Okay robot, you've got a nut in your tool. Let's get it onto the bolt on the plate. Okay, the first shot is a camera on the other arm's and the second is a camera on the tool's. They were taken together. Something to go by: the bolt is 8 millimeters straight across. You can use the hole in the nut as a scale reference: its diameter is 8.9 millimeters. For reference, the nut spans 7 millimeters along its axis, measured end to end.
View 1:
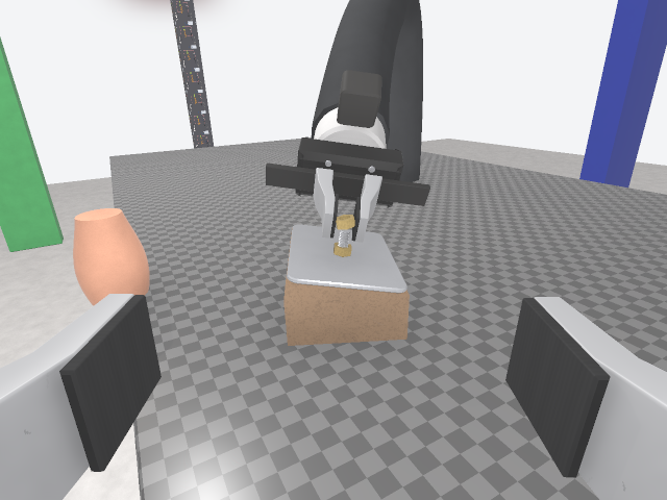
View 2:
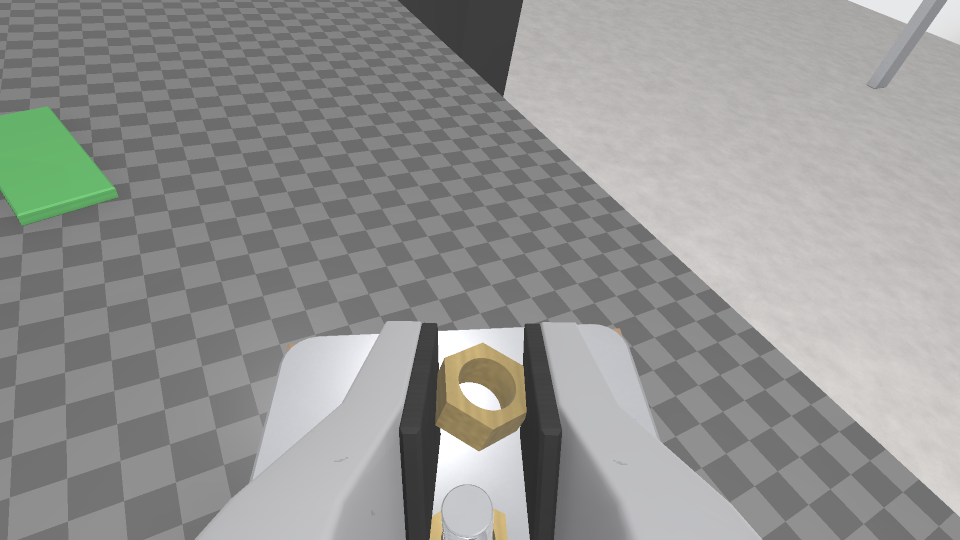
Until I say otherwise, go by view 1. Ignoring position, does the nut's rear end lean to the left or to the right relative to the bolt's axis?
left

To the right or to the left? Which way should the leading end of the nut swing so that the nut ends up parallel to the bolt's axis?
left

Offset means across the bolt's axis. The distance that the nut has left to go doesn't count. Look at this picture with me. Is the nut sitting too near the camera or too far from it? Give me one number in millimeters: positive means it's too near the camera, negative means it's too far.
+12.6 mm

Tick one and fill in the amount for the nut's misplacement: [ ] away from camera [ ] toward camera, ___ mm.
Toward camera, 12.6 mm

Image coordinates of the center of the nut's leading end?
(345, 226)

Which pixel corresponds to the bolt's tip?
(345, 230)

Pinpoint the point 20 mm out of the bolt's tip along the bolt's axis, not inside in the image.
(349, 204)

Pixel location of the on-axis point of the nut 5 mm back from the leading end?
(344, 219)

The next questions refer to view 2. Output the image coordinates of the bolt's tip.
(467, 509)

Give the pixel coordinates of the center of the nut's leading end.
(474, 407)

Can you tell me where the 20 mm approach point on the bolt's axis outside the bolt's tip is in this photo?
(464, 440)

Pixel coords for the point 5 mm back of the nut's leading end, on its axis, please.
(483, 389)

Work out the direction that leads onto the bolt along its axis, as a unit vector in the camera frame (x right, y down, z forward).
[0.00, 0.73, 0.68]

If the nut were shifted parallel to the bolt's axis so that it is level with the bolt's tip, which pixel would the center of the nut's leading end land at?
(474, 431)

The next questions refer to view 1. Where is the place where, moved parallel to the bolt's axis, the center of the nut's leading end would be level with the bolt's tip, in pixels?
(344, 236)
